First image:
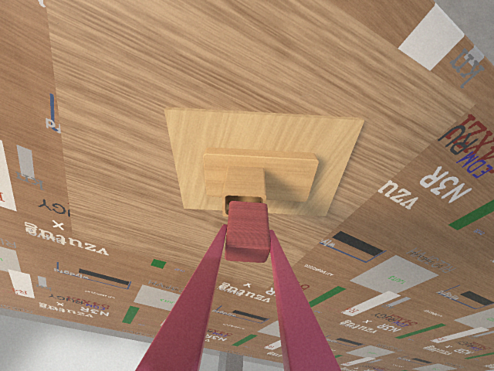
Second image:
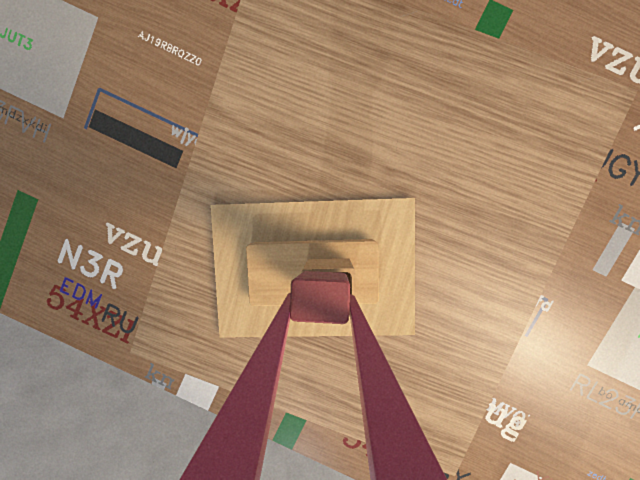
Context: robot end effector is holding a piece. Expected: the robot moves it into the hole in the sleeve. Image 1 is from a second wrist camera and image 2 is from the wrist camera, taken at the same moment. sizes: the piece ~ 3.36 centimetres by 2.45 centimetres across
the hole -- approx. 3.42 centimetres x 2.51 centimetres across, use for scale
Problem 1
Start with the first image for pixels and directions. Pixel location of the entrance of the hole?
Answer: (243, 206)
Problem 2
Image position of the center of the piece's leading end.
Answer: (247, 209)
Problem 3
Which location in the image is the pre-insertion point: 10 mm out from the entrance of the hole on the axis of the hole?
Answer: (243, 214)
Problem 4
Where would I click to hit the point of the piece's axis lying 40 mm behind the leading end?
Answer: (246, 250)
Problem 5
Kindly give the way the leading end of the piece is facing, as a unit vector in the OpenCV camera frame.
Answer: [0.01, -0.70, 0.71]
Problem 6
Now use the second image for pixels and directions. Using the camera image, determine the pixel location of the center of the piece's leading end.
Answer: (323, 288)
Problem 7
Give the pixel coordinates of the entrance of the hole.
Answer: (328, 289)
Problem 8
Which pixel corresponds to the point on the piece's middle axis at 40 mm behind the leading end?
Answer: (319, 300)
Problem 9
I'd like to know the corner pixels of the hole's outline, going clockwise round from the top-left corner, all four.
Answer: (304, 272), (351, 271), (352, 305), (306, 306)
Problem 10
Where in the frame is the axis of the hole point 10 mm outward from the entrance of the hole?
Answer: (328, 293)
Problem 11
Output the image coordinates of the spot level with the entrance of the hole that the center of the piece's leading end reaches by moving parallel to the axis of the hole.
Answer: (323, 287)
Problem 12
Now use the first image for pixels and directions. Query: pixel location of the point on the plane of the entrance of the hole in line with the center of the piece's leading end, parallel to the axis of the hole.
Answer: (247, 207)
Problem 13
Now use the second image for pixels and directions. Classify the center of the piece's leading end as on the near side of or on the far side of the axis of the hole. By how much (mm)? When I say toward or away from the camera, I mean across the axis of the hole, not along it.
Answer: Near side, 1 mm
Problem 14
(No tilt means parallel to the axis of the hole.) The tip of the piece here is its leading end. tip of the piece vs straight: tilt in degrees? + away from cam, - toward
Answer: +7°
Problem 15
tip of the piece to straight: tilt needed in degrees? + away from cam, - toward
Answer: -7°
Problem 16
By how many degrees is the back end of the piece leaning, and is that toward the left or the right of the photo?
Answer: 2°, toward the left.
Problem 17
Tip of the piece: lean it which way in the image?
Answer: Left
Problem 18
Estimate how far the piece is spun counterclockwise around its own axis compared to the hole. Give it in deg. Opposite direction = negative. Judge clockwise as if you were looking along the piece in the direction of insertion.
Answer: -4
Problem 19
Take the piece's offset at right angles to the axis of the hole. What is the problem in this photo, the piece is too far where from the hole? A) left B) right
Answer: A
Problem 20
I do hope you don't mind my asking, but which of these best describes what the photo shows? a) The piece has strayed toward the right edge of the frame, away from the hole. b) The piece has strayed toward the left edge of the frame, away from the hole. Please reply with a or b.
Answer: b
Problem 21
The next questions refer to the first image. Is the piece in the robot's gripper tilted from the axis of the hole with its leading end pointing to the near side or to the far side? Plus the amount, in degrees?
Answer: Near side, 7 deg
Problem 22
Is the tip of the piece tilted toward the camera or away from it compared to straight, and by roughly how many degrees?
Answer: Toward the camera, 7°
